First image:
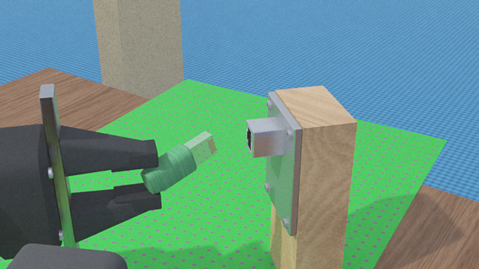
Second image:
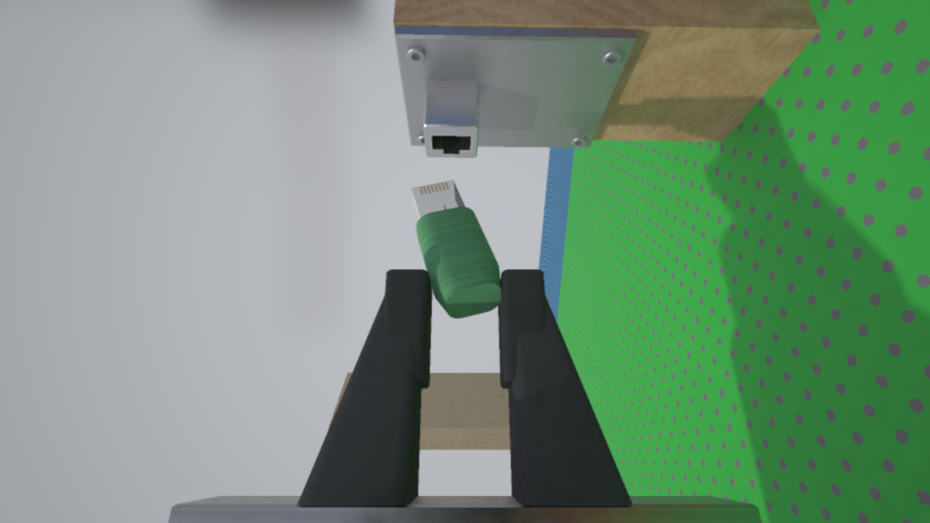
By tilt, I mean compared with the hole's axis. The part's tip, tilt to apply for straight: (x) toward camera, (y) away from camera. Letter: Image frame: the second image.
x
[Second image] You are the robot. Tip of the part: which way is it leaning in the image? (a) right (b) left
b
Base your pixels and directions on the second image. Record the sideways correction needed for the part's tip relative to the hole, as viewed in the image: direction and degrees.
Right, 13°
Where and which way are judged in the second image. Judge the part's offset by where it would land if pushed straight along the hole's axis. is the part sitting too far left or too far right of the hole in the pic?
too far left
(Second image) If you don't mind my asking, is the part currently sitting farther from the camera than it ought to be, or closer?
closer
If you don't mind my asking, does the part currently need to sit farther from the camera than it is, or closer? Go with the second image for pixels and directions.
farther
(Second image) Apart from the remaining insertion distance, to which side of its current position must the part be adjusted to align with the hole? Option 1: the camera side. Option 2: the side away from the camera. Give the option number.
2
